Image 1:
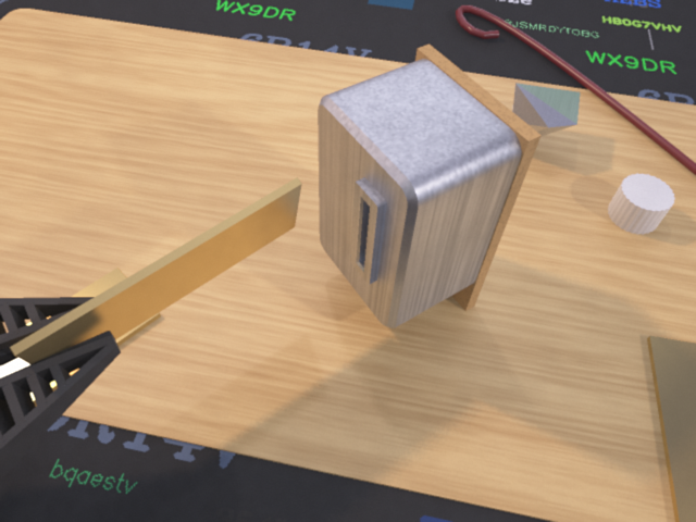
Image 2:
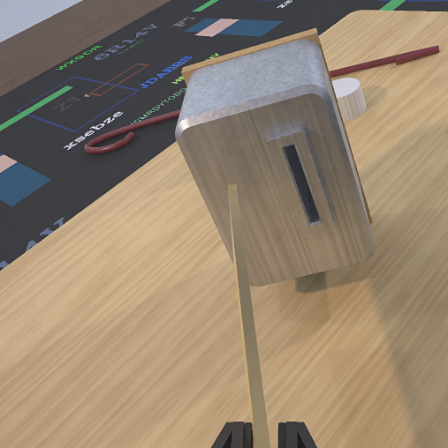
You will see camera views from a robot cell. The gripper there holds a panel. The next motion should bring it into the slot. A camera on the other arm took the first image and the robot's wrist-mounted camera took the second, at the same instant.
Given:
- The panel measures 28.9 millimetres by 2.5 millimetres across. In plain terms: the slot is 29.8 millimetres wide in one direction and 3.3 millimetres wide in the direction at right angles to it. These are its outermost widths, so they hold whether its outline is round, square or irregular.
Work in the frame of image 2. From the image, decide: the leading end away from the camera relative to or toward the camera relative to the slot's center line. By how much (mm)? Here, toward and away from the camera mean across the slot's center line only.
5.5 mm away
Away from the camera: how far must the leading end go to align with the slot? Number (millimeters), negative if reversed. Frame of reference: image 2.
-5.5
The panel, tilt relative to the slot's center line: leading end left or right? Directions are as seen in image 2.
Left
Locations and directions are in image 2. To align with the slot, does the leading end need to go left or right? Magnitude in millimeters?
20.4 mm right
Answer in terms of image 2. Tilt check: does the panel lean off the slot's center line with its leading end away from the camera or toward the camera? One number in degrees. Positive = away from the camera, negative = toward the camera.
-1
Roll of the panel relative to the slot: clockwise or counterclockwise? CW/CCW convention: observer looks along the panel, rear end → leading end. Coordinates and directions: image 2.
Clockwise
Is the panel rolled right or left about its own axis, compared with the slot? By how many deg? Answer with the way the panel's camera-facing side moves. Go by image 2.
16° right
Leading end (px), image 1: (296, 203)
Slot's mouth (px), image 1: (362, 236)
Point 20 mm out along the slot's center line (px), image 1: (304, 265)
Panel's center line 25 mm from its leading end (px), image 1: (227, 245)
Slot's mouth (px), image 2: (302, 186)
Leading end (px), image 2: (234, 223)
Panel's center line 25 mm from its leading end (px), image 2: (242, 287)
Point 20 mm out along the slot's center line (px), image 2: (306, 229)
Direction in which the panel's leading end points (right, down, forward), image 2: [-0.13, -0.51, 0.85]
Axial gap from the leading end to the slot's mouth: 10.5 mm
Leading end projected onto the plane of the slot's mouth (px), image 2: (236, 201)
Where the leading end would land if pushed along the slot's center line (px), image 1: (325, 190)
